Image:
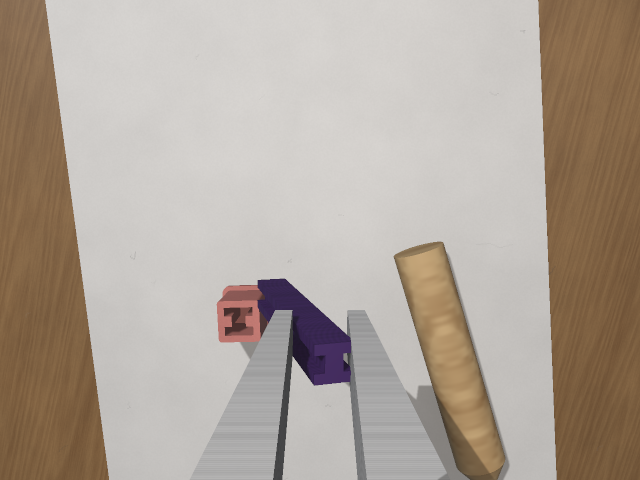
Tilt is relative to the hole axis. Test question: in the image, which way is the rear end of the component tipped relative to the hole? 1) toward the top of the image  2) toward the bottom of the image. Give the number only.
2
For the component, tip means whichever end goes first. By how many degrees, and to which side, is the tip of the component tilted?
19.0° to the left
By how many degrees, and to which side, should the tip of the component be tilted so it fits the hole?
19.0° to the right
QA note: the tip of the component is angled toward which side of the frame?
Left
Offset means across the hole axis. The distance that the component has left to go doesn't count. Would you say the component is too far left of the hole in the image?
No
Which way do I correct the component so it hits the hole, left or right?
left
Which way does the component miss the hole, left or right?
right
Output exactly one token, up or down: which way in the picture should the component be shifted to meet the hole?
down
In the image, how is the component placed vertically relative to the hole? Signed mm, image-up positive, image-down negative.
+13.1 mm
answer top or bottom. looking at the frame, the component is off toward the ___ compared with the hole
top
